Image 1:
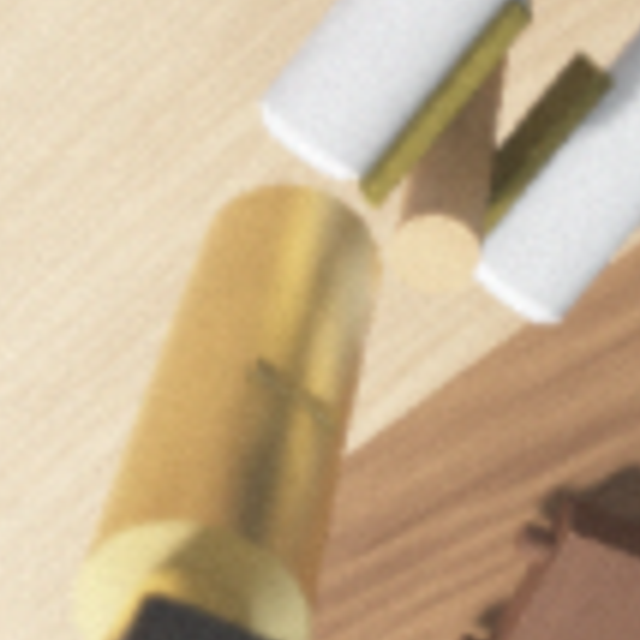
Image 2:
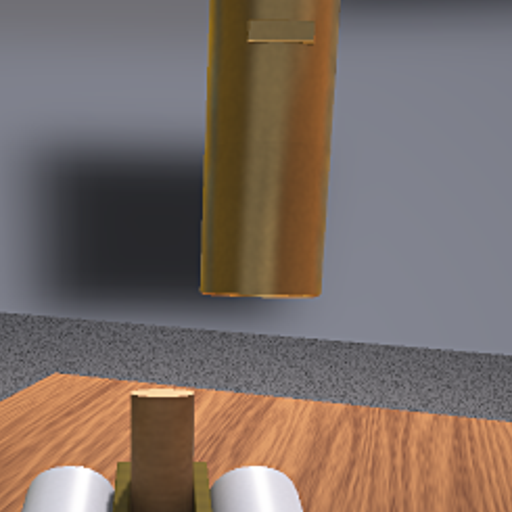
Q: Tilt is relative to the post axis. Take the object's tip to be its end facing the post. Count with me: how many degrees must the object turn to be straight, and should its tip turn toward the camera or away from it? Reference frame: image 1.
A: 2 degrees, toward the camera.
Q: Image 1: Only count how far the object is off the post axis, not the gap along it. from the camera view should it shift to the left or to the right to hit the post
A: to the right
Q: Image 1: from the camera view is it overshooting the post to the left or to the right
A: to the left
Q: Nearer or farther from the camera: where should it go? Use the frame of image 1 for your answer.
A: farther
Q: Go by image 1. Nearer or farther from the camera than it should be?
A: nearer
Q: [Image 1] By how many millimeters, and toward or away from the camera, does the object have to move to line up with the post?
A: 4 mm away from the camera.
